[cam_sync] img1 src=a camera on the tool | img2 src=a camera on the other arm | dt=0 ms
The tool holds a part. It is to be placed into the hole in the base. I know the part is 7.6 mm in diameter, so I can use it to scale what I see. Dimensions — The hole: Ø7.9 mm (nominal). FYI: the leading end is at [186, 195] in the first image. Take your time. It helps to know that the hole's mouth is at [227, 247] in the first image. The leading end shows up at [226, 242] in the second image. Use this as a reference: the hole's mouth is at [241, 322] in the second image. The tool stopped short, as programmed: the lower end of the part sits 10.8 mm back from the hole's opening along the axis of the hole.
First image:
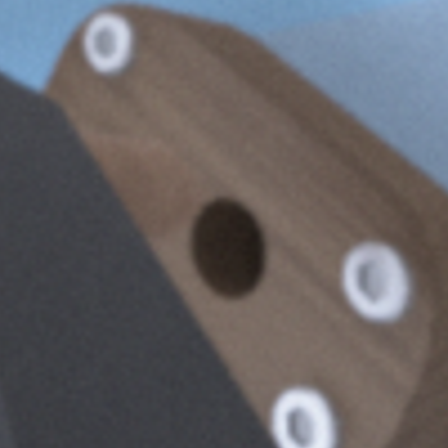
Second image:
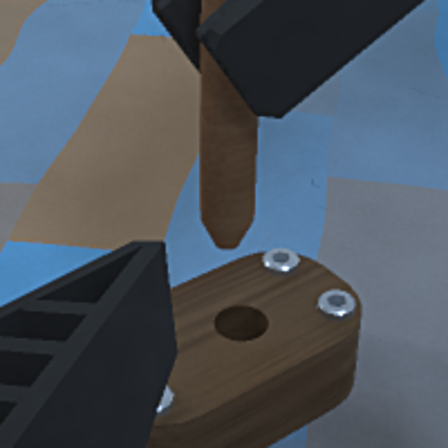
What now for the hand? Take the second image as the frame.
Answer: Shift the part 2 mm right and 5 mm to the near side. Then push it straight in.
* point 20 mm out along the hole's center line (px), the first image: [78, 232]
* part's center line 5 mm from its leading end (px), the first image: [147, 191]
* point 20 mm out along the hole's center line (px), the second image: [242, 207]
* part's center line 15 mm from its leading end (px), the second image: [228, 151]
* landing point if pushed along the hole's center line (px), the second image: [227, 301]
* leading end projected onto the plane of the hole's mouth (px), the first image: [262, 205]
